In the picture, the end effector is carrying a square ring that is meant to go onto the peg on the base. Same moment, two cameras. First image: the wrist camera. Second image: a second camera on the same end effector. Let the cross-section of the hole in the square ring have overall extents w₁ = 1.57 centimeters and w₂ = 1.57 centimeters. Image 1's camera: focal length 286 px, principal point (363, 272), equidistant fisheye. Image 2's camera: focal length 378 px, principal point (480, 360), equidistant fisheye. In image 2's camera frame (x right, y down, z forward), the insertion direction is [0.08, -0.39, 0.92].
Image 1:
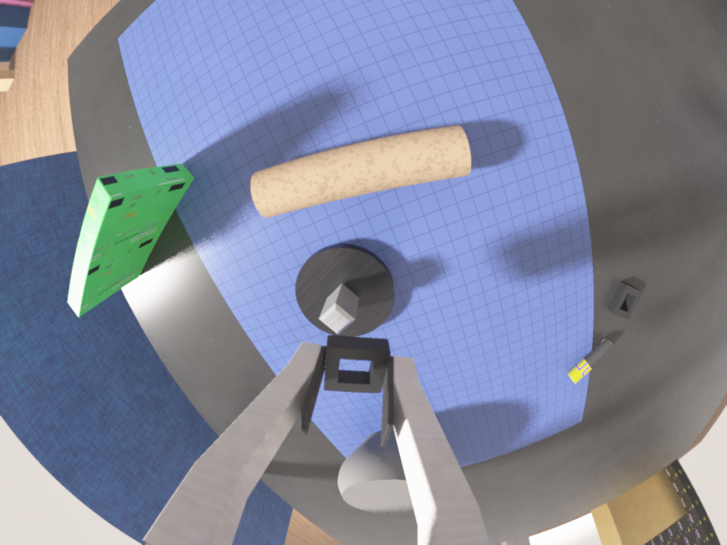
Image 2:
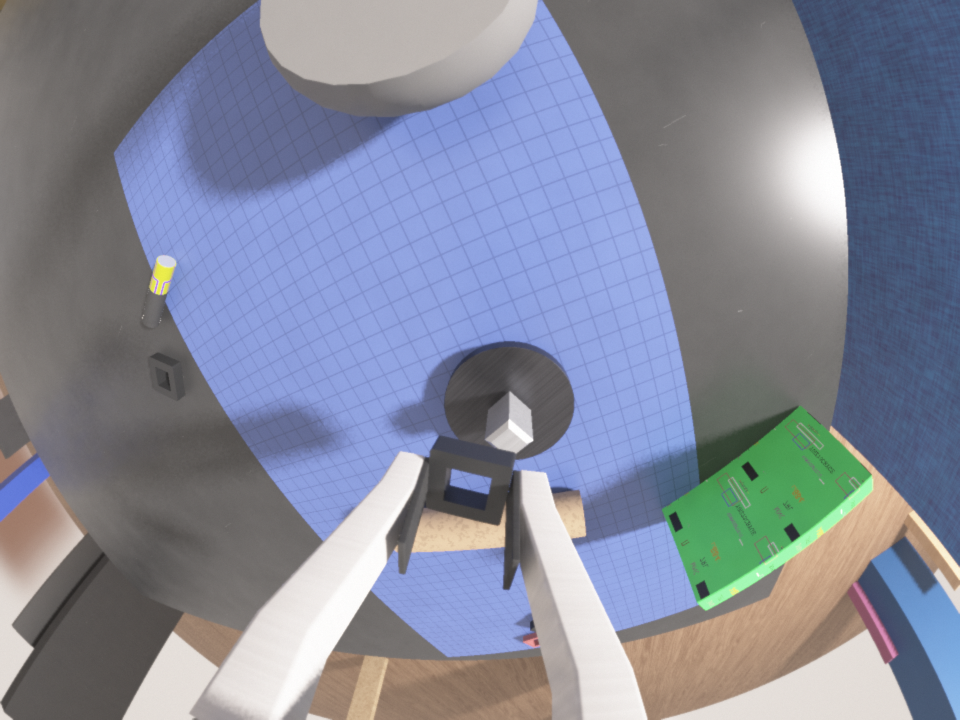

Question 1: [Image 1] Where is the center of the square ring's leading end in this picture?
(355, 359)
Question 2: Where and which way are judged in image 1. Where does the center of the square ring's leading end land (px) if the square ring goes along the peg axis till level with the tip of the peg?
(359, 328)
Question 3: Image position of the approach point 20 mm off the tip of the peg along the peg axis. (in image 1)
(330, 342)
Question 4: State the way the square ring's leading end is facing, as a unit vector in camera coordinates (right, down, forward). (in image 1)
[-0.06, -0.42, 0.91]
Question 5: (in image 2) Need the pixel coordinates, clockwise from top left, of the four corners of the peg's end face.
(490, 442), (509, 427), (526, 442), (508, 456)
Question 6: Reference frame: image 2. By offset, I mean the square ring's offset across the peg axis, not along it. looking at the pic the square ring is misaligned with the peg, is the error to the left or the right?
to the left
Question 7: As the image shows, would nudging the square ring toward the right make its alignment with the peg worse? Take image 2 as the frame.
No
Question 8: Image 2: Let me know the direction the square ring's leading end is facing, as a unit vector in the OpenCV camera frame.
[0.20, -0.34, 0.92]
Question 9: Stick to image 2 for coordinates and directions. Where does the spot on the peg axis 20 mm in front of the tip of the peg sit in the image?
(508, 472)
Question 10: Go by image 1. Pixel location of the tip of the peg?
(336, 321)
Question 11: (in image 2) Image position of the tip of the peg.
(508, 442)
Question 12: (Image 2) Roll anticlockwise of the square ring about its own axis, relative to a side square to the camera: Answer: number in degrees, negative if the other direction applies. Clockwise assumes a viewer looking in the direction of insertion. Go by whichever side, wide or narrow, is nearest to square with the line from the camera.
9
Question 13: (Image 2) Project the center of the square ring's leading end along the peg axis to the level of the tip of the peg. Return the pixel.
(478, 433)
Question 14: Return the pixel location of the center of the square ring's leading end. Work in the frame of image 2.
(472, 474)
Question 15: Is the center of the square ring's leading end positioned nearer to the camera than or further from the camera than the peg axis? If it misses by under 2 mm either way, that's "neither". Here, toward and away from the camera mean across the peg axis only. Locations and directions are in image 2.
nearer
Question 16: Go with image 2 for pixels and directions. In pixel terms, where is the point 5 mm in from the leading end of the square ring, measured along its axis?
(469, 482)
